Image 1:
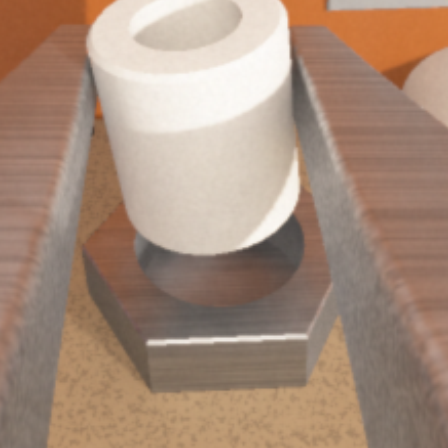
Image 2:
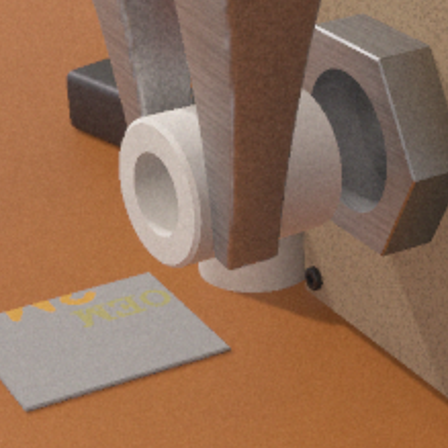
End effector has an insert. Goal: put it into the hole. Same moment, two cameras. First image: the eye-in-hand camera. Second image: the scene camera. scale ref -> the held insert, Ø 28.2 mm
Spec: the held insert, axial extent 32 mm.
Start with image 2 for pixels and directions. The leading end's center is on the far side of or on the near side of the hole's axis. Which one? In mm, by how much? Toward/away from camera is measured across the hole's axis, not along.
Near side, 1.0 mm
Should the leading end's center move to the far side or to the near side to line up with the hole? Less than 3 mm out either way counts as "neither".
neither
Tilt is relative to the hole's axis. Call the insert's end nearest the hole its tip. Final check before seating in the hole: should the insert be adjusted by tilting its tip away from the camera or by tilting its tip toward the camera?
It should be adjusted by tilting its tip 5° toward the camera.
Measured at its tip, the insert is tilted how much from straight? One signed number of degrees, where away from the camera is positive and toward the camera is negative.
+5°
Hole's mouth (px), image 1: (219, 238)
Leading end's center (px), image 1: (211, 187)
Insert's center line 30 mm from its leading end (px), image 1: (186, 30)
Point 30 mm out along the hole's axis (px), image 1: (214, 91)
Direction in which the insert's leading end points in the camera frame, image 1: [0.14, 0.84, 0.52]
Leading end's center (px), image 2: (298, 155)
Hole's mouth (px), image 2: (346, 141)
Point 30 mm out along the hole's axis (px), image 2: (210, 177)
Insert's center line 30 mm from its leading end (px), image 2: (163, 192)
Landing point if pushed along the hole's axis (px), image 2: (349, 142)
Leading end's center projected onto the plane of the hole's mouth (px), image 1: (213, 239)
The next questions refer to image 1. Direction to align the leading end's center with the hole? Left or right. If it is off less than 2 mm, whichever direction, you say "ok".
ok
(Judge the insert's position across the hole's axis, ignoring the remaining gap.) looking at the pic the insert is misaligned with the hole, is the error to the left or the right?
to the left
